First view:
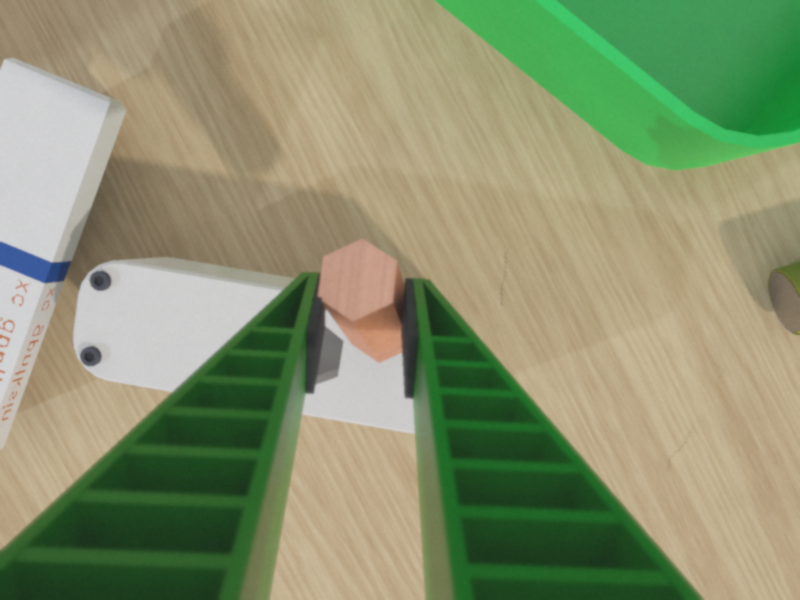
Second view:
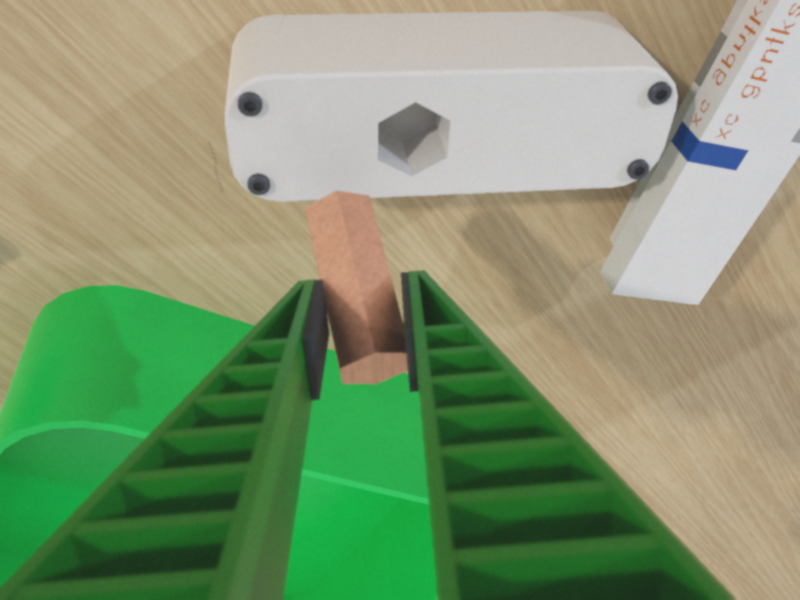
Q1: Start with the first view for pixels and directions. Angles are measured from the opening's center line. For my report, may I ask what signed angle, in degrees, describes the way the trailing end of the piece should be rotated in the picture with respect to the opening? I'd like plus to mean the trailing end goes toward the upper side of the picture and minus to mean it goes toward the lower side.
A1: -21°
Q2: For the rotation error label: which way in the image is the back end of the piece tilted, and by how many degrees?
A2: Left, 4°
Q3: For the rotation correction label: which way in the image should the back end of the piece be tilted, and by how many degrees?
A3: Right, 4°
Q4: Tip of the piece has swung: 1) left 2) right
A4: 2
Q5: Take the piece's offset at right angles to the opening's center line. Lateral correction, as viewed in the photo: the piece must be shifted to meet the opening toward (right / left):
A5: Left
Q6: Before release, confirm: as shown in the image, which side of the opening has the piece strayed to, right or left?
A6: Right
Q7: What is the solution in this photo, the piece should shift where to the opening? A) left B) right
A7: A
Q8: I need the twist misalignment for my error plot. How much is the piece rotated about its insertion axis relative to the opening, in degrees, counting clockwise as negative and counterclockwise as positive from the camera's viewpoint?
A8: 5°
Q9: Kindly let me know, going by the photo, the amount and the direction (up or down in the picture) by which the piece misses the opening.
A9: Up, 7 mm
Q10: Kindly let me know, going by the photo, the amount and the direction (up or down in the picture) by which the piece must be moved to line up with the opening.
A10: Down, 7 mm
